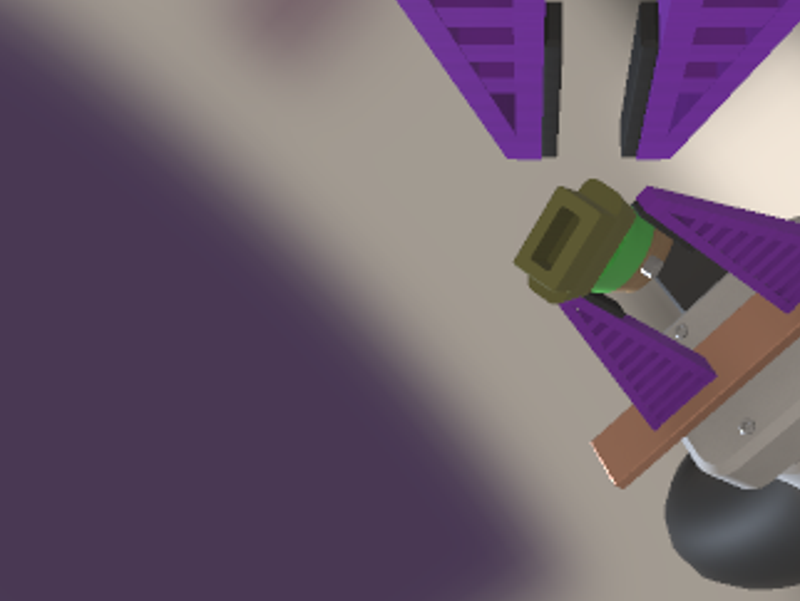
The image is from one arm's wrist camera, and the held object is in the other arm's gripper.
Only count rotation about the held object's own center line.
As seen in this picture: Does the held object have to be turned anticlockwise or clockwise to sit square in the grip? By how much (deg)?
clockwise, 14°

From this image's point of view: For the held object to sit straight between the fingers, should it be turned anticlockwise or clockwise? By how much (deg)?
clockwise, 14°
